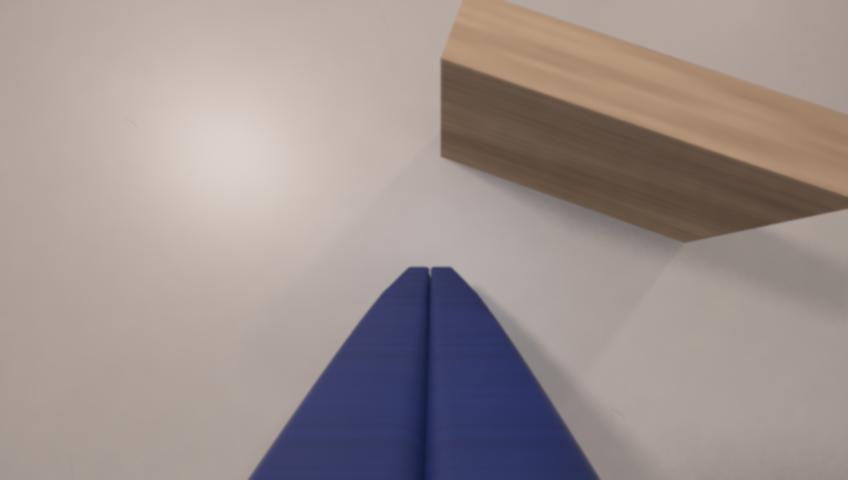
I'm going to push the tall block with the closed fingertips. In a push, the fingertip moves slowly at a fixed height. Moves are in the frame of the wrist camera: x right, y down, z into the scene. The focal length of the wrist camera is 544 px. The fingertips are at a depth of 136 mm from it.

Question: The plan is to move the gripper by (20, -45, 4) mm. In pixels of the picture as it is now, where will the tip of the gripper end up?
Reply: (506, 108)

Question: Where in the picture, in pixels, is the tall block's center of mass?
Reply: (602, 147)

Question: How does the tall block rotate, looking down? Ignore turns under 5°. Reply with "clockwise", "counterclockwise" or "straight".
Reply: clockwise

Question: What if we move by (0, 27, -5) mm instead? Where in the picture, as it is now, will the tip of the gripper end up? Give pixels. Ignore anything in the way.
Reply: (430, 399)

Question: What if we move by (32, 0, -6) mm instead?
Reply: (564, 288)

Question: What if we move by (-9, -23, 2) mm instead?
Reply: (395, 193)
